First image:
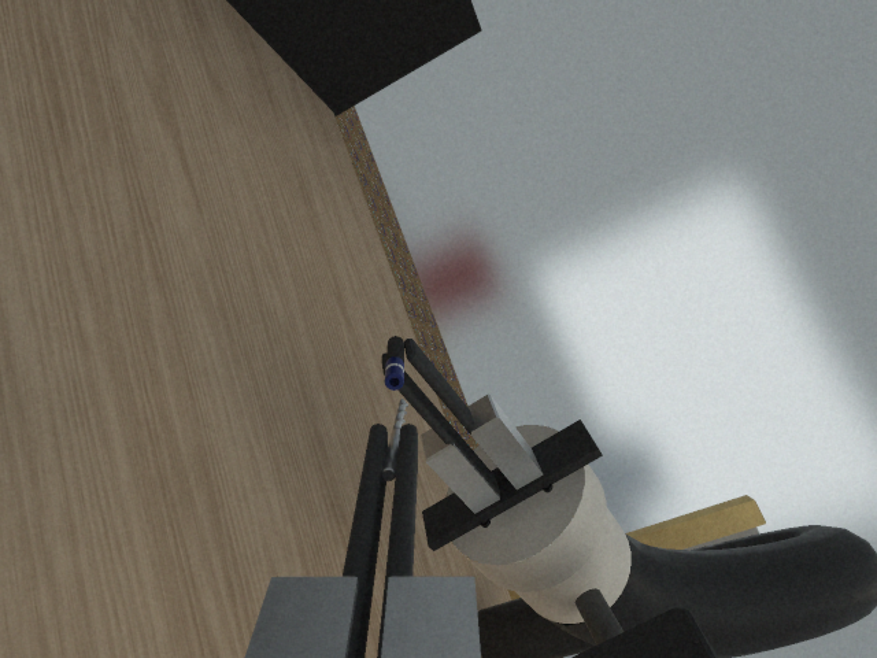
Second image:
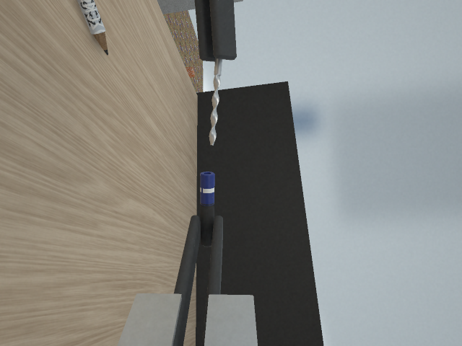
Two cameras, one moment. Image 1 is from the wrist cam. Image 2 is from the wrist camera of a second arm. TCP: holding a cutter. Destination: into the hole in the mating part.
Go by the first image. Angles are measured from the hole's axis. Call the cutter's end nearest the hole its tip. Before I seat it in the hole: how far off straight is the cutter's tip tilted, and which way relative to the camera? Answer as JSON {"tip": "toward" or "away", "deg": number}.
{"tip": "away", "deg": 12}

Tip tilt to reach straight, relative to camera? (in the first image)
12° toward the camera.

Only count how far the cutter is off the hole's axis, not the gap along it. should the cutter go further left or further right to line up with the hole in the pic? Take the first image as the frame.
further left

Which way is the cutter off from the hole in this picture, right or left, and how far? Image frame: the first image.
Right, 3.4 mm

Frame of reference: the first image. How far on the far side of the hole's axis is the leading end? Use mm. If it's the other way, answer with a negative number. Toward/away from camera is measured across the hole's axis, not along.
0.8

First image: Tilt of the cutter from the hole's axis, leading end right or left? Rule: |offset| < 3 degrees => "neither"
right
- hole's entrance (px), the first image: (394, 382)
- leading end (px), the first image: (404, 403)
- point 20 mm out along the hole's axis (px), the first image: (393, 410)
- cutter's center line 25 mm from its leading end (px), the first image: (398, 428)
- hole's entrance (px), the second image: (207, 173)
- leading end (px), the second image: (211, 145)
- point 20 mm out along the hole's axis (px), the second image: (207, 130)
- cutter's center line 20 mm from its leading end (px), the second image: (215, 100)
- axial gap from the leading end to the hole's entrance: 13.7 mm
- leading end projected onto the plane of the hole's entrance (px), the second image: (211, 174)
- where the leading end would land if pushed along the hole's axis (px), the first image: (404, 384)

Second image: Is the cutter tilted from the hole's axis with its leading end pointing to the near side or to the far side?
near side

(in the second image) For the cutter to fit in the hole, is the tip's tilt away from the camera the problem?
No

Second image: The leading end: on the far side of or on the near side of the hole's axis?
near side
